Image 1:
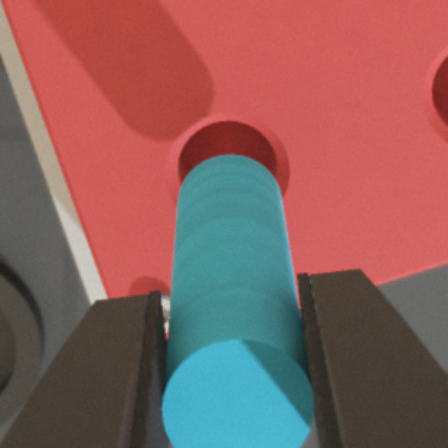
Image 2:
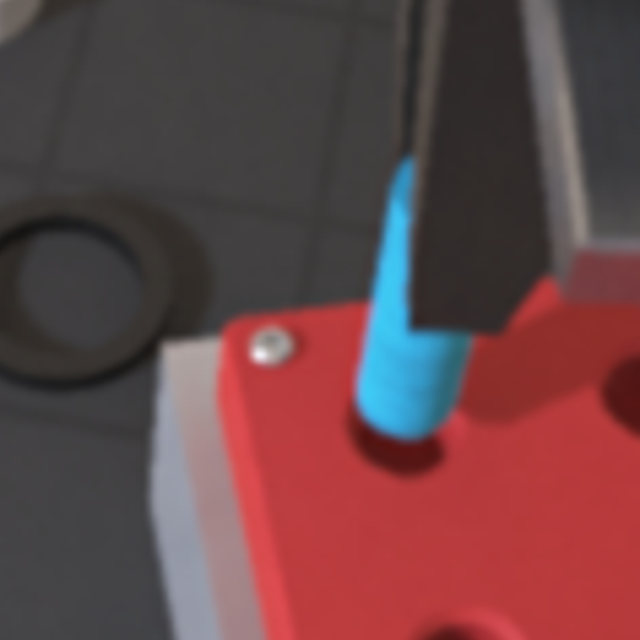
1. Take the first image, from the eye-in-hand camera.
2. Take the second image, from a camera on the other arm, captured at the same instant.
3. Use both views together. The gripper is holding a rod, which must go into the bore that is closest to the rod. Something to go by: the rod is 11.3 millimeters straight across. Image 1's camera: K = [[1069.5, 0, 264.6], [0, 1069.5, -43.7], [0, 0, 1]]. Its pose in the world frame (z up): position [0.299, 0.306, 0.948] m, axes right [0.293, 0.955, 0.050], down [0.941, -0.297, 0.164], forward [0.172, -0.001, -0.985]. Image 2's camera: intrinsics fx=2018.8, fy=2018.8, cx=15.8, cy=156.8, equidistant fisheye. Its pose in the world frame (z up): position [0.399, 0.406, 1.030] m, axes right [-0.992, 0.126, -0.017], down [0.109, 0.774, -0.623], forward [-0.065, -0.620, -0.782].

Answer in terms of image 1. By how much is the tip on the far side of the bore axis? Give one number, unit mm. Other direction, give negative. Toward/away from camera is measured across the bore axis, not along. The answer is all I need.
1
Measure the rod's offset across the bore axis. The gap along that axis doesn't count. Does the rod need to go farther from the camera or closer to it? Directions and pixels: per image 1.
Closer to the camera, by 1 mm.
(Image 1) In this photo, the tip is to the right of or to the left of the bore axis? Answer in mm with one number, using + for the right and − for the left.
0
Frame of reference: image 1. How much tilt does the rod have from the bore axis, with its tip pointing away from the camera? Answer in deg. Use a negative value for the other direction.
-1
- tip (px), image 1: (229, 204)
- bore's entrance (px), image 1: (227, 172)
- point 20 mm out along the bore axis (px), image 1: (230, 248)
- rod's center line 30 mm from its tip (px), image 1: (236, 357)
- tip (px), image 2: (407, 393)
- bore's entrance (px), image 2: (406, 425)
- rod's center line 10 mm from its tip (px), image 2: (418, 344)
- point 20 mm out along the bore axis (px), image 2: (432, 329)
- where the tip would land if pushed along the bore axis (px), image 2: (398, 425)
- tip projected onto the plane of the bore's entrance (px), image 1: (228, 180)
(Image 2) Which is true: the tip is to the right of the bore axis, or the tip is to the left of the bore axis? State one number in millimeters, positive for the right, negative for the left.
-1
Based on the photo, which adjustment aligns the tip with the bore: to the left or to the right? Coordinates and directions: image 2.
right
